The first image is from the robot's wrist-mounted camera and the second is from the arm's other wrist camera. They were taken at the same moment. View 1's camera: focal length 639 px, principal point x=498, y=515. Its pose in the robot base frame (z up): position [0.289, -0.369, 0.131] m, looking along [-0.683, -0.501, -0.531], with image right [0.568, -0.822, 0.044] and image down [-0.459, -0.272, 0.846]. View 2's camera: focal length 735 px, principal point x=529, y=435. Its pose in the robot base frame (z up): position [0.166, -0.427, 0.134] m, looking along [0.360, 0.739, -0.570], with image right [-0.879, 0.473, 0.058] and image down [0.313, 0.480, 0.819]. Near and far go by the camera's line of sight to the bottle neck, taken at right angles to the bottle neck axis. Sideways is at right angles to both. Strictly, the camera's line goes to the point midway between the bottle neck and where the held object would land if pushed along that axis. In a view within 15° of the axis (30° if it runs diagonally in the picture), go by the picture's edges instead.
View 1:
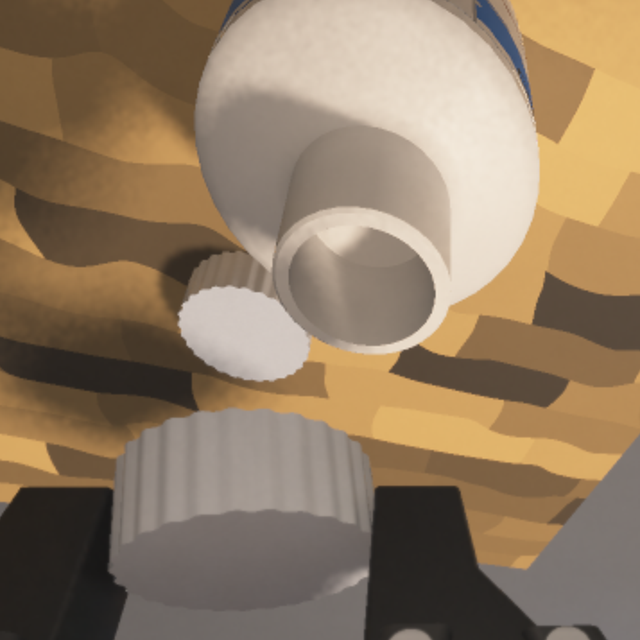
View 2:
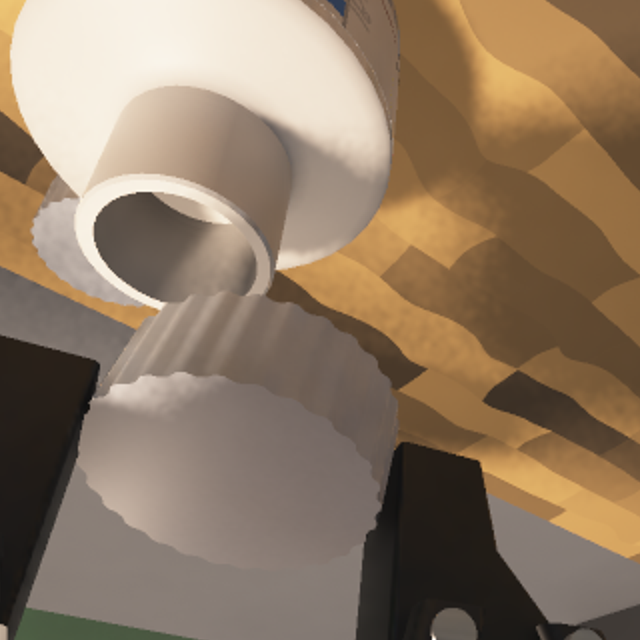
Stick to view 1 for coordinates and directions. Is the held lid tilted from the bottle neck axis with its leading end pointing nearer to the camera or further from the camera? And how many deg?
3.6° nearer

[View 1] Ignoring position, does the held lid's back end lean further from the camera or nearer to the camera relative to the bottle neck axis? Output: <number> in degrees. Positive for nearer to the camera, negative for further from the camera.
-3.6

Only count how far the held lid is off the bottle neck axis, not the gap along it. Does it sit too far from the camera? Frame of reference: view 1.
Yes.

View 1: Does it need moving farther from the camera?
No.

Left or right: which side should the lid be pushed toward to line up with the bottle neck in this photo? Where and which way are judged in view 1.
right

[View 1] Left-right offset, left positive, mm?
10.1 mm

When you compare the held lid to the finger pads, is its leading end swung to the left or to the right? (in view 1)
Left
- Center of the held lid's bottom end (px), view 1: x=251, y=478
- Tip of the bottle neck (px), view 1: x=363, y=291
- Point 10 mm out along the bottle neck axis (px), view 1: x=358, y=342
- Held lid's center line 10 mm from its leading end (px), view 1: x=254, y=551
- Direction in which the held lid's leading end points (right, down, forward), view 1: [-0.20, -0.89, 0.42]
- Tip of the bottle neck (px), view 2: x=178, y=255
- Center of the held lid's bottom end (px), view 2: x=266, y=403
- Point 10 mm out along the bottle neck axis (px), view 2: x=160, y=310
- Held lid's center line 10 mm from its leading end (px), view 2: x=239, y=470
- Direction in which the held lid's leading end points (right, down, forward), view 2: [0.02, -0.71, 0.71]
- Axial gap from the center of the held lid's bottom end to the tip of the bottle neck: 25.5 mm
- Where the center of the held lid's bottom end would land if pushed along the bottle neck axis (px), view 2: x=295, y=247
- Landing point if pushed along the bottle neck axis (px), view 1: x=279, y=335

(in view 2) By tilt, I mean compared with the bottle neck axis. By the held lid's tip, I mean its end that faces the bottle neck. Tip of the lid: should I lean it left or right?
Left.

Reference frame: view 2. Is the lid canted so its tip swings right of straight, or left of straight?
Right

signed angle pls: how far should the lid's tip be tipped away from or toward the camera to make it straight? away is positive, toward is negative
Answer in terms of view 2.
-6.9°

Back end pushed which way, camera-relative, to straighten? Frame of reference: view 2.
Away from the camera.
